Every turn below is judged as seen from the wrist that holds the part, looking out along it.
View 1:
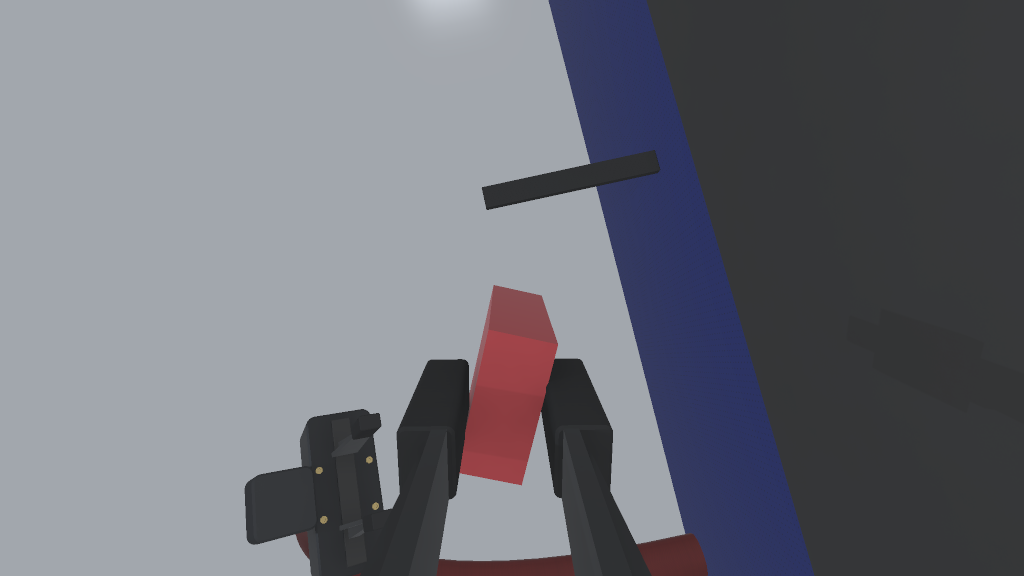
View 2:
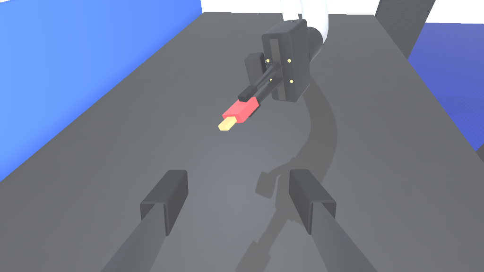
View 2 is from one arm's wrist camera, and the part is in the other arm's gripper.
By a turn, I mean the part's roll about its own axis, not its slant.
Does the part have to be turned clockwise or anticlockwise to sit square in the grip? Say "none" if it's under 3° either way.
Anticlockwise
